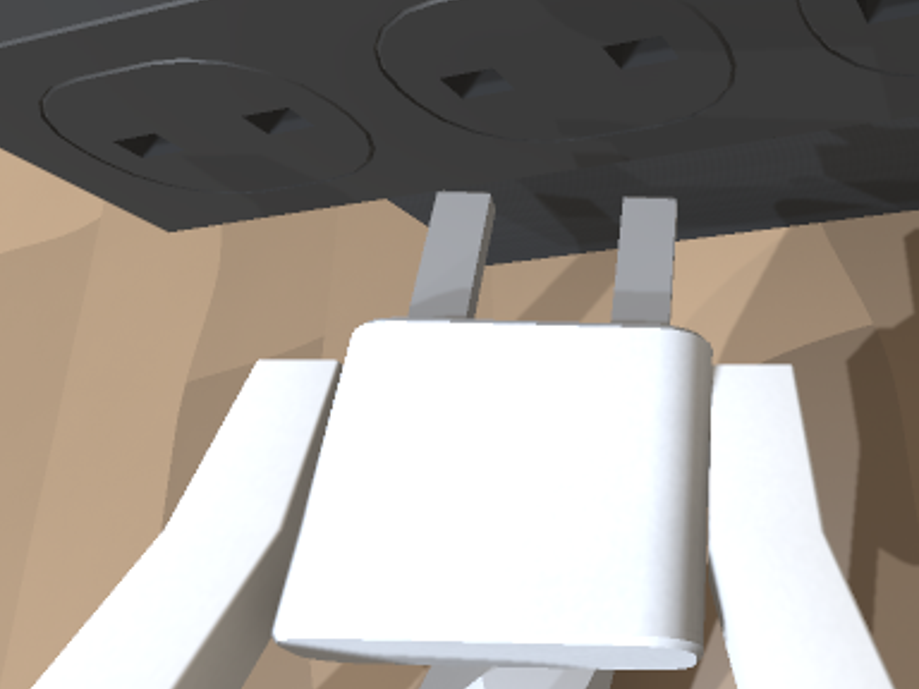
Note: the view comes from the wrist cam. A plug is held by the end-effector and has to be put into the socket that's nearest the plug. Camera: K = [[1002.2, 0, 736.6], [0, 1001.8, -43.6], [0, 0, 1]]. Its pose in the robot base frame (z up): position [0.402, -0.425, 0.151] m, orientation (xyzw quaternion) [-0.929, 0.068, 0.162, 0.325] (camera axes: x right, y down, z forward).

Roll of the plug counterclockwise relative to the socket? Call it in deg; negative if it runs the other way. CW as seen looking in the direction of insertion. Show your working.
Across its tip, its midline runs from (441, 196) to (677, 203)
Matched to the socket, that would run from (457, 217) to (667, 181)
So it's rolled about 22° clockwise
Final answer: -22
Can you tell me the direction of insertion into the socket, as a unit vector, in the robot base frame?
[0.04, 1.00, 0.00]
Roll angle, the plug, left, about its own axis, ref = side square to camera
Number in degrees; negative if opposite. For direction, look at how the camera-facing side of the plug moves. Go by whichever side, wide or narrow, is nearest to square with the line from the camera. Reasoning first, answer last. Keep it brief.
Across its tip, its midline runs from (441, 196) to (677, 203)
Square to the camera, that would run from (439, 186) to (675, 213)
So it's rolled about 10° left
Final answer: 10
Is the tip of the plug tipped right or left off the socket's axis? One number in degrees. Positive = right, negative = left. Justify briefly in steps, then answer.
Tip at (559, 200)
30 mm back along its center line: (519, 471)
If it were straight, that would be at (522, 476)
The difference has a component of 3.9 px left
At about 10.03 px/mm, that's 3.9 / 10.03 = 0.4 mm
Its tail end leans asin(0.4 / 30) = 1° that way, so its tip points right
Final answer: 1
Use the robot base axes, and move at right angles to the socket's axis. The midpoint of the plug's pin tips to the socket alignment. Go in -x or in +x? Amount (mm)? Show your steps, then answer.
Move right ≈ -2.4 mm, along [0.85, -0.04, -0.53]
Move away from the camera ≈ -10.3 mm, along [-0.53, 0.02, -0.85]
x: -2.4 × 0.85 + -10.3 × -0.53 = 3.4 mm
Final answer: +x, 3.4 mm
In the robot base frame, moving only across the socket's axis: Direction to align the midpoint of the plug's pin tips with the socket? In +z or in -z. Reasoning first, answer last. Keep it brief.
Move right ≈ -2.4 mm, along [0.85, -0.04, -0.53]
Move away from the camera ≈ -10.3 mm, along [-0.53, 0.02, -0.85]
z: -2.4 × -0.53 + -10.3 × -0.85 = 10.0 mm
Final answer: +z
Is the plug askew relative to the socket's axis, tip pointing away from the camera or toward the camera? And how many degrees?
away, 4°
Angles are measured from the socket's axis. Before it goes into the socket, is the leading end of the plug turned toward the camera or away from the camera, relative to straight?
away
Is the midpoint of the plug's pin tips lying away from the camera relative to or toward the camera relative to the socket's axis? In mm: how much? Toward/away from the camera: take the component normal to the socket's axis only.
away, 10.3 mm
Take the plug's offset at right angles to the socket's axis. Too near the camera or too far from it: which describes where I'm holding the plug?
Too far from it.
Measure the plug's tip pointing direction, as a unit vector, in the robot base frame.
[0.02, 1.00, -0.07]
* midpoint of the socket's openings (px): (557, 68)
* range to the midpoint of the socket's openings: 12.2 cm
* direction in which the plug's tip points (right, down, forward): [0.02, -0.74, 0.67]
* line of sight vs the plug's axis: 62°
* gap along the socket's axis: 12.0 mm
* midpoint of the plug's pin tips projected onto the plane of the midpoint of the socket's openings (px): (571, 112)
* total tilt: 4°
